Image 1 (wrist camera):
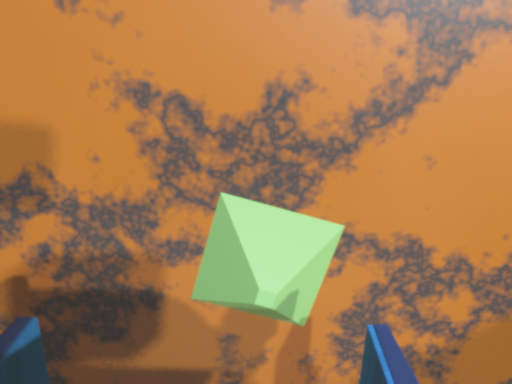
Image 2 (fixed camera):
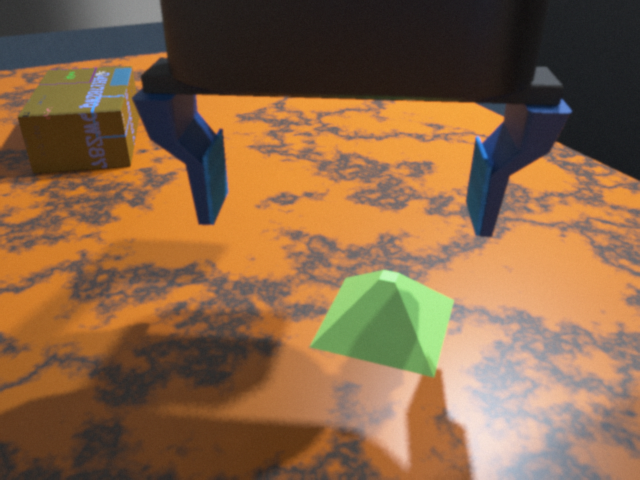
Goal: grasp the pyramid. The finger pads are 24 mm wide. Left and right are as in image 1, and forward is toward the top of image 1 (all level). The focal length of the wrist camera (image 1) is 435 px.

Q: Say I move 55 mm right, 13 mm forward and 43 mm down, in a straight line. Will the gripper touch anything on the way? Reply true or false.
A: true

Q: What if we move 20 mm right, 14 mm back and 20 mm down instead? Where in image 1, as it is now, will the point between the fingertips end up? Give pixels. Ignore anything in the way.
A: (273, 346)

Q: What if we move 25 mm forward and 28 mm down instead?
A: (210, 227)

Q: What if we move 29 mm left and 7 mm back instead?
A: (99, 376)
